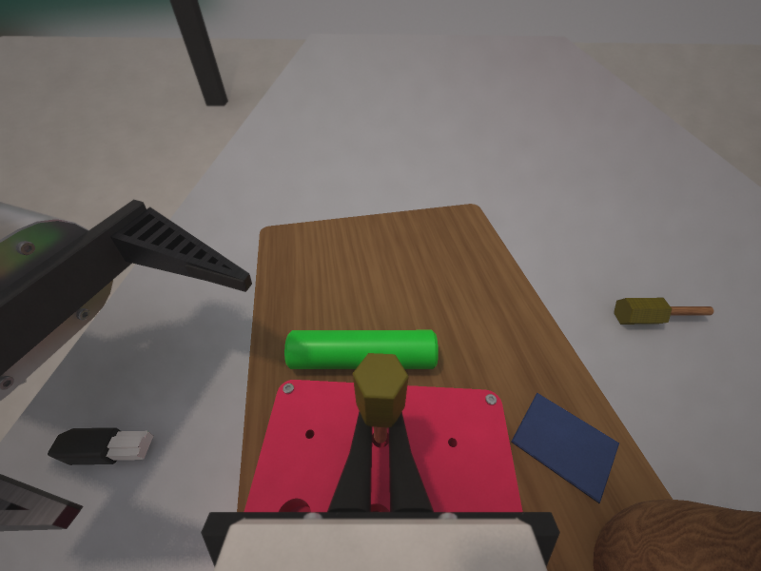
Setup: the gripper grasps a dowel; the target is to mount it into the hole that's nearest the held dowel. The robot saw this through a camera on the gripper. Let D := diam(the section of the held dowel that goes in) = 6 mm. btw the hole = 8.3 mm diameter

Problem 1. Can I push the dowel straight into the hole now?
Yes. It's lined up and straight, so slide it straight in.
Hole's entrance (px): (380, 438)
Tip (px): (380, 436)
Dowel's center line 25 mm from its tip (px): (380, 413)
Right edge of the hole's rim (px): (389, 438)
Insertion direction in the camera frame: [0.00, 0.68, 0.73]
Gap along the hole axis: 2.3 mm
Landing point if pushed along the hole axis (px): (380, 438)
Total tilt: 0°
